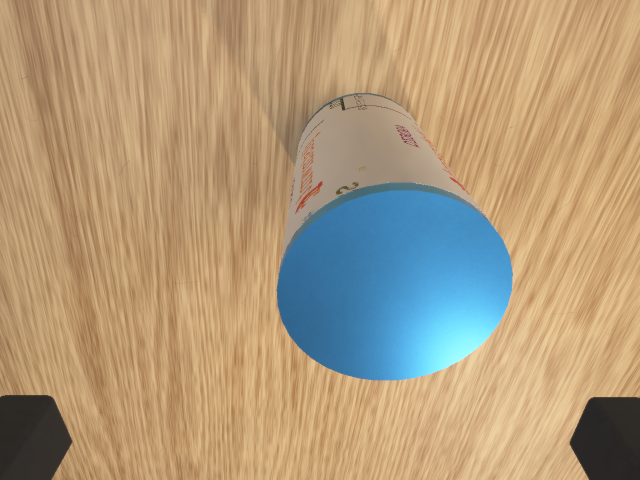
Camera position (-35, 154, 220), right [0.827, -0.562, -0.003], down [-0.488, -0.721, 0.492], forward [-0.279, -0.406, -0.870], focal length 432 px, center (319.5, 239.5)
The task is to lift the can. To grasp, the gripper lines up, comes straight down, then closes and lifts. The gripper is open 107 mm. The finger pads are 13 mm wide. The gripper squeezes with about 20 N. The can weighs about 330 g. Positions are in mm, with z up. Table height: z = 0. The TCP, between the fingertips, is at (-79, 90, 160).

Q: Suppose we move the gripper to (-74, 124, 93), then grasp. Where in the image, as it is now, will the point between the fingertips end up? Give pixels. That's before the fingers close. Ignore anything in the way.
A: (273, 169)

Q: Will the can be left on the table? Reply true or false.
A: true

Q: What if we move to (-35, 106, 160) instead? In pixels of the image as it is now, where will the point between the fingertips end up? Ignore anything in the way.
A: (484, 269)

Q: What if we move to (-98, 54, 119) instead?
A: (332, 396)

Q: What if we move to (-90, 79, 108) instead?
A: (311, 318)

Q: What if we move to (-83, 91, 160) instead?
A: (300, 427)

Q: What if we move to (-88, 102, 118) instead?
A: (272, 285)
